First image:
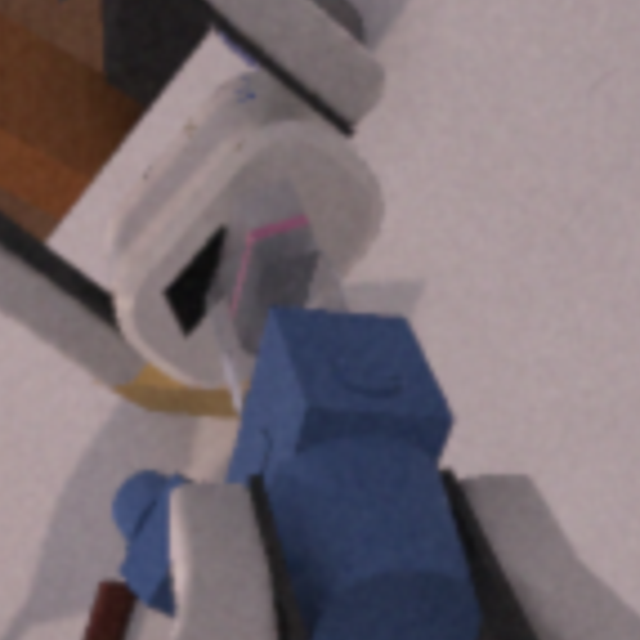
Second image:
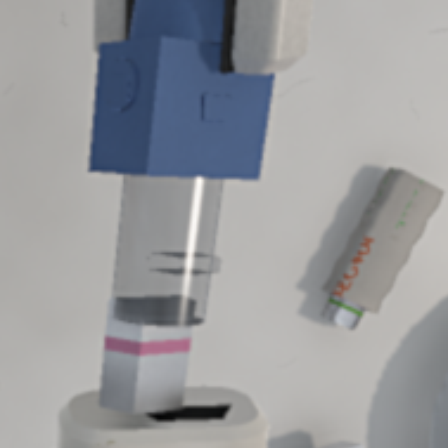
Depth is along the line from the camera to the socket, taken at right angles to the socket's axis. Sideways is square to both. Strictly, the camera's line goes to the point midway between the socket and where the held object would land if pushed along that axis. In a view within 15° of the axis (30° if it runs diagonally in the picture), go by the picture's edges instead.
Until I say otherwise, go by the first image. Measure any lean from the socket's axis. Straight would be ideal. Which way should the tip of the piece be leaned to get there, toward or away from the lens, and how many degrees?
Away from the lens, 9°
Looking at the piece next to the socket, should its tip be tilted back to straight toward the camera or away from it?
Its tip should be tilted back away from the camera.
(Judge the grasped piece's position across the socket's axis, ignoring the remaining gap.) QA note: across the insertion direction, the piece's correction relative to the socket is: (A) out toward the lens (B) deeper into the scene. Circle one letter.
B
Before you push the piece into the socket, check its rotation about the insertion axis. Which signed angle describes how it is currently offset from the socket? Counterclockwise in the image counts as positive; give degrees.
+31°
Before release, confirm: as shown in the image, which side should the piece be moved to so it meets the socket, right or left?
Left
